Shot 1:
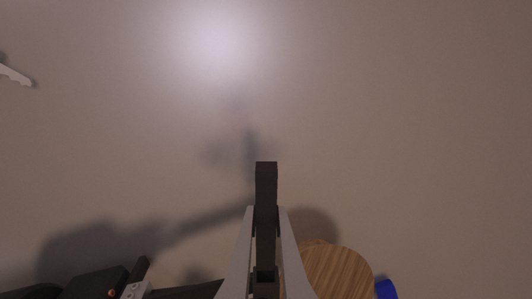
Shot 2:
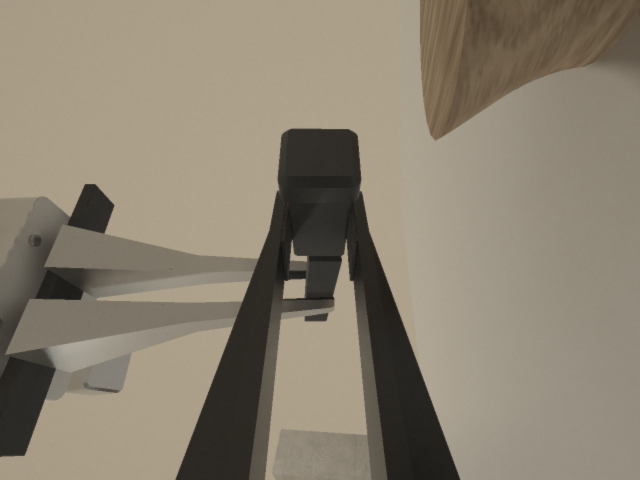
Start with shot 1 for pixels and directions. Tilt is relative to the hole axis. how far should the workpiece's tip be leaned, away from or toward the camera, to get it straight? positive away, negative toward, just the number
-3°
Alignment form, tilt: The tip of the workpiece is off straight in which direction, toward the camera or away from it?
The tip is off straight by 3° away from the camera.
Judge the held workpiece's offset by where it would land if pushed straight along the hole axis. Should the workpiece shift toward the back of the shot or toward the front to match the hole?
Toward the front
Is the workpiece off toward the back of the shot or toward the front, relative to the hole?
Toward the back
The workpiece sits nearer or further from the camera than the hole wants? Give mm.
Further, 2 mm.
